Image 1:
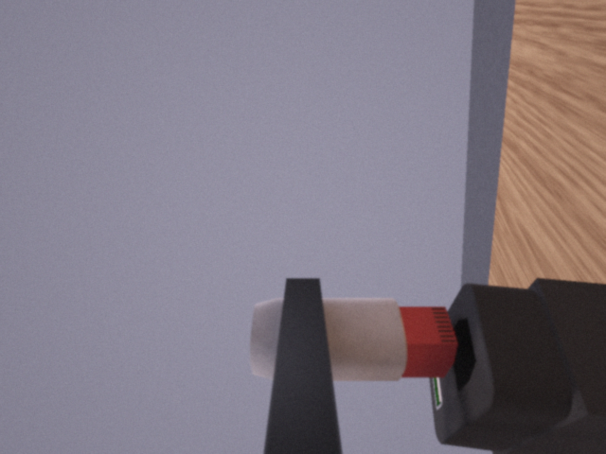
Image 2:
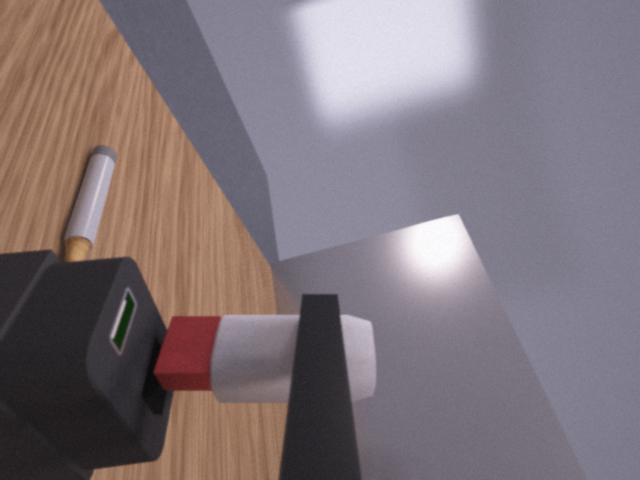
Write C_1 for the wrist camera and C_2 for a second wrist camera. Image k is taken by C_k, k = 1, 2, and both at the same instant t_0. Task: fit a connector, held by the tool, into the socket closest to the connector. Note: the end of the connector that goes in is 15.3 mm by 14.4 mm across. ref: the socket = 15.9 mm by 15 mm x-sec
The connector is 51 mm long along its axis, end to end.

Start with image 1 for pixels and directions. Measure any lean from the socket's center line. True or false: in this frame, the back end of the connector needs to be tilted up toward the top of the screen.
True
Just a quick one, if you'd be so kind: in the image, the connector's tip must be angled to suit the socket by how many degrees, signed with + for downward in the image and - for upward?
+6°
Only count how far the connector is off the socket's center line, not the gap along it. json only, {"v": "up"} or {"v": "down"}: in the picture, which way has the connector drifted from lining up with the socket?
{"v": "up"}
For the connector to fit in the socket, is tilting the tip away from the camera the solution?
No
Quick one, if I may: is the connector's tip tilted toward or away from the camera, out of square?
Away
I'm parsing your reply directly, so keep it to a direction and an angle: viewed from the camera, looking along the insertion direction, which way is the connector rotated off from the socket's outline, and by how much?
counterclockwise 4°
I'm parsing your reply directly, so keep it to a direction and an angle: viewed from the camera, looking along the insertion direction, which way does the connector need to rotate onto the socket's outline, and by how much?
clockwise 4°
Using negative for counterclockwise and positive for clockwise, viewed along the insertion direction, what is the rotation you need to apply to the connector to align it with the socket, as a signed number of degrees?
+4°
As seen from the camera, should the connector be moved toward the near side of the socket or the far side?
near
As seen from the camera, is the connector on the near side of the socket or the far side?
far
